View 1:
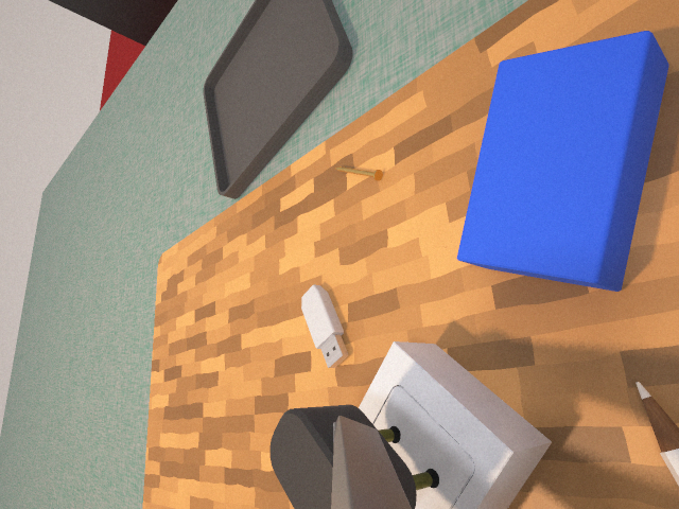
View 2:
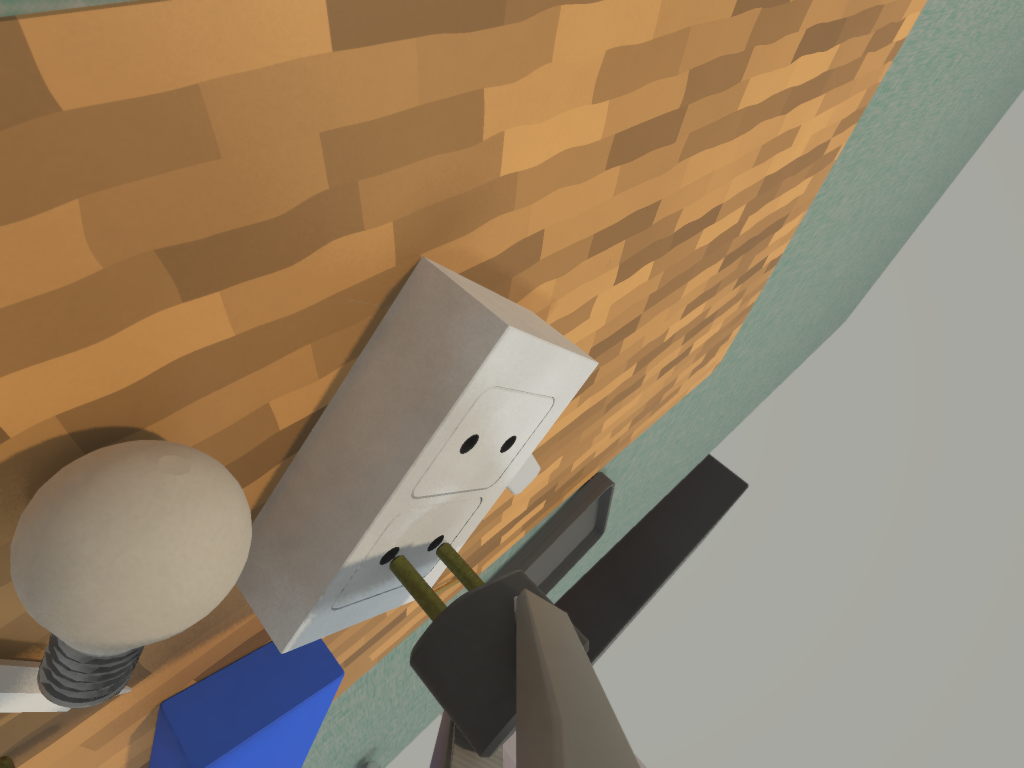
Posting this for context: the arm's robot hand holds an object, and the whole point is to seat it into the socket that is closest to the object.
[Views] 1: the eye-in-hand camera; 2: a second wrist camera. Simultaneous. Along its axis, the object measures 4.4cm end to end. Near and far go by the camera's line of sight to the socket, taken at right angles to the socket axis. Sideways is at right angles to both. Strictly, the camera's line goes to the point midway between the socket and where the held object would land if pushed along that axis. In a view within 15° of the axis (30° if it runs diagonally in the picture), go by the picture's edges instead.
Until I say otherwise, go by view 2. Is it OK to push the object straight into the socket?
Yes. It's lined up and straight, so push it straight in.
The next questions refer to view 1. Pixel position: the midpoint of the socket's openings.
[412, 455]
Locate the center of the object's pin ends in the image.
[408, 456]
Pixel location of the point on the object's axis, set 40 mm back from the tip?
[315, 474]
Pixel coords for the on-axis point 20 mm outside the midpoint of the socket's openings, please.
[371, 464]
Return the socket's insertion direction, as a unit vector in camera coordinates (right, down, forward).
[0.73, 0.17, 0.66]
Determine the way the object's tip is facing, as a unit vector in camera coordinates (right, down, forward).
[0.73, 0.17, 0.66]
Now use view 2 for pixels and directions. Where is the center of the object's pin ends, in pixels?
[419, 553]
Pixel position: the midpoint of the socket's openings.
[414, 549]
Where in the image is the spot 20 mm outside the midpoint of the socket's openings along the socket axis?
[466, 610]
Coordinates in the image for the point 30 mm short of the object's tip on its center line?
[501, 649]
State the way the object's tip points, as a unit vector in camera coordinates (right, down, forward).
[-0.69, -0.60, 0.41]
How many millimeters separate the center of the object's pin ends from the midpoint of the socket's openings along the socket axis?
1.8 mm
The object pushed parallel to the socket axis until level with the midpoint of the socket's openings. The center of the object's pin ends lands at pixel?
[415, 548]
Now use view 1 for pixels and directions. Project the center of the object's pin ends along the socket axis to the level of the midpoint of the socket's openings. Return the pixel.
[411, 455]
